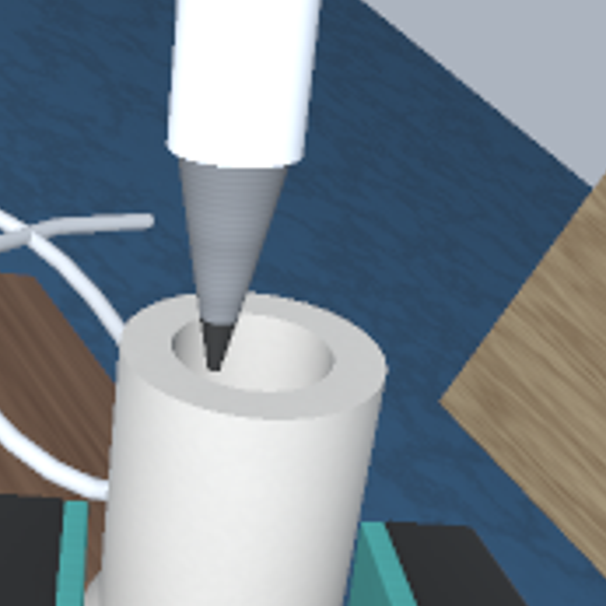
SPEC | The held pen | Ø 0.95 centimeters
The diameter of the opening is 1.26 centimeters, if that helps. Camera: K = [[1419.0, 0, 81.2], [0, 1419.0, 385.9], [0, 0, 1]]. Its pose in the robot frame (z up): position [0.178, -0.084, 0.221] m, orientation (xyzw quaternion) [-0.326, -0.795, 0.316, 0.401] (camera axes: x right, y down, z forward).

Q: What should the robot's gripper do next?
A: Swing the held pen's rear end 5 degrees towards the camera, pivoting on its leading end. Shift the held pen 2.7 mm right and 4.1 mm away from the camera. Then guide it straight in.

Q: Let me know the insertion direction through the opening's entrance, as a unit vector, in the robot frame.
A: [-0.16, 0.34, -0.93]

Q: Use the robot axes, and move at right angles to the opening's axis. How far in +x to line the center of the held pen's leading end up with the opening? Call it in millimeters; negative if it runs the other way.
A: -4.7

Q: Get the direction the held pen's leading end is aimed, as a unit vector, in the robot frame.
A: [-0.09, 0.40, -0.91]
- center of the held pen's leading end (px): (214, 369)
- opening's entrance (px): (252, 350)
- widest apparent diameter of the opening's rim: 163 px
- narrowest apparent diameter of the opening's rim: 76 px
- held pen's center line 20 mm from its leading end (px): (238, 105)
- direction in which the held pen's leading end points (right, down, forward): [-0.05, 0.91, 0.41]

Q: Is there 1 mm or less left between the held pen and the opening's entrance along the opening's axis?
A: yes
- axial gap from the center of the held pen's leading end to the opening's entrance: 0.2 mm
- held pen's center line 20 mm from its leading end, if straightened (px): (244, 113)
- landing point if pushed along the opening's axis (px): (213, 371)
